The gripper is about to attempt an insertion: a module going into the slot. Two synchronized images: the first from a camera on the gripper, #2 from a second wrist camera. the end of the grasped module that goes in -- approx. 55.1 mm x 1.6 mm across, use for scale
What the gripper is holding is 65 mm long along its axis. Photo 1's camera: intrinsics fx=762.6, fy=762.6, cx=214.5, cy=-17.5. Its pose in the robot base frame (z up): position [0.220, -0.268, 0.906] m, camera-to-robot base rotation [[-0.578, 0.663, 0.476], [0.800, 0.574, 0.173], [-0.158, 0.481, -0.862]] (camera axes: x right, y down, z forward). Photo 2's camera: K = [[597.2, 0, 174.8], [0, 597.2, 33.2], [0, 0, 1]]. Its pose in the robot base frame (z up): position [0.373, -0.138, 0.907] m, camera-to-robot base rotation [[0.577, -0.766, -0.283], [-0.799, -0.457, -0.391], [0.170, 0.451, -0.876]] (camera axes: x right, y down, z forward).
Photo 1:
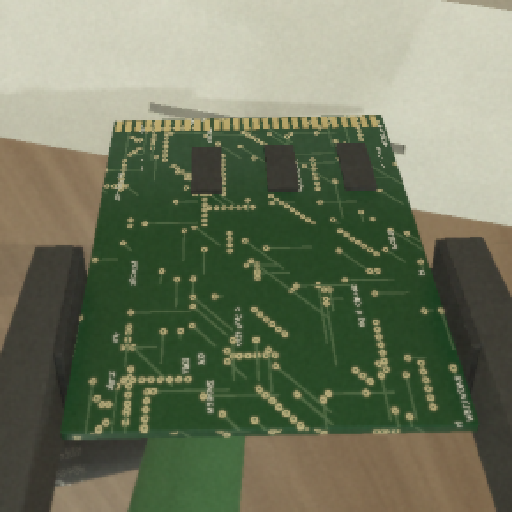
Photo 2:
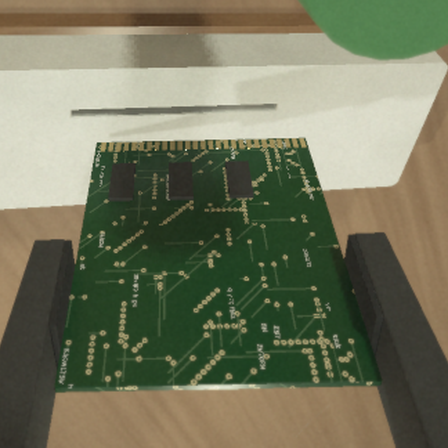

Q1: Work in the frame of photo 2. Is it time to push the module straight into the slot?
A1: No. Swing the module's back end 7° to the right and 8° away from the viewer, pivoting on its leading end. Roll it 7° clockwise, as seen from its back end. Move the module 4.1 mm to the left and 6.8 mm toward the viewer. Then slide it straight in.
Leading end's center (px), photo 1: x=247, y=120
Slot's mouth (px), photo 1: x=275, y=128
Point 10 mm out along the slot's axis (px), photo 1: x=271, y=155
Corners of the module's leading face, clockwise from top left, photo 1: x=118, y=119, x=377, y=114, x=376, y=120, x=118, y=126
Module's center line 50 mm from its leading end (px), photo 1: x=262, y=331
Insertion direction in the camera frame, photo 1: [0.15, -0.37, 0.92]
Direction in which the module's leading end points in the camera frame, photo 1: [-0.01, -0.47, 0.88]
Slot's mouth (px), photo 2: x=177, y=110
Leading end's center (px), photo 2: x=201, y=142
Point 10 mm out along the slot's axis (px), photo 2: x=183, y=136
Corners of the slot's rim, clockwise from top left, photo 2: x=71, y=110, x=277, y=104, x=275, y=110, x=71, y=117
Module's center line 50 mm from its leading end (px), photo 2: x=212, y=307
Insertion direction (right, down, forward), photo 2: [-0.16, -0.56, 0.81]
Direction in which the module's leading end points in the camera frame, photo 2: [-0.01, -0.47, 0.88]
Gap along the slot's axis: 6.7 mm
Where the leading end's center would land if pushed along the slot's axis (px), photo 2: x=196, y=124
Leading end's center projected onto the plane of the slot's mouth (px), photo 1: x=251, y=103

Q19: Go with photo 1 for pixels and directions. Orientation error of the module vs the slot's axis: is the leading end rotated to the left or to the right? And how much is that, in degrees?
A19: Left, 9°
